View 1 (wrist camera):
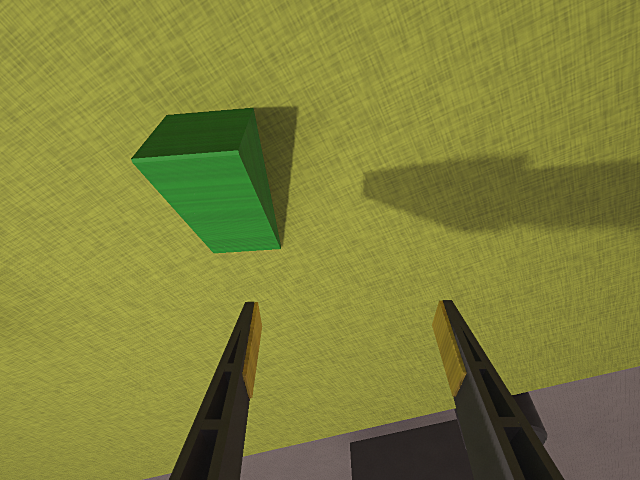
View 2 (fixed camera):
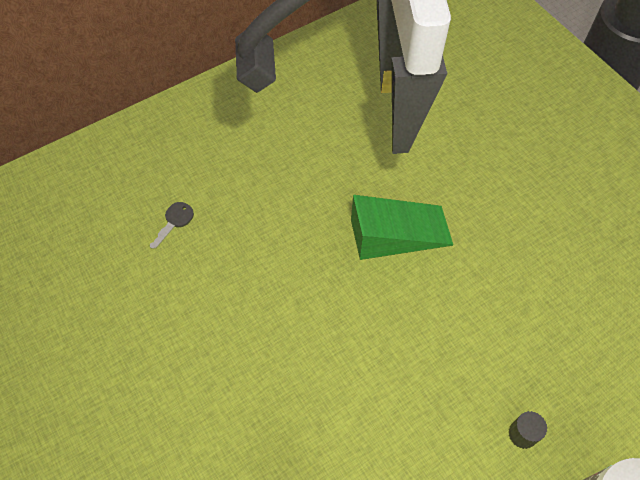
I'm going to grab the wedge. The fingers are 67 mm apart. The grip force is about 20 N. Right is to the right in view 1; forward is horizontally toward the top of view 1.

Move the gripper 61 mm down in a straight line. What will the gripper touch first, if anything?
Nothing
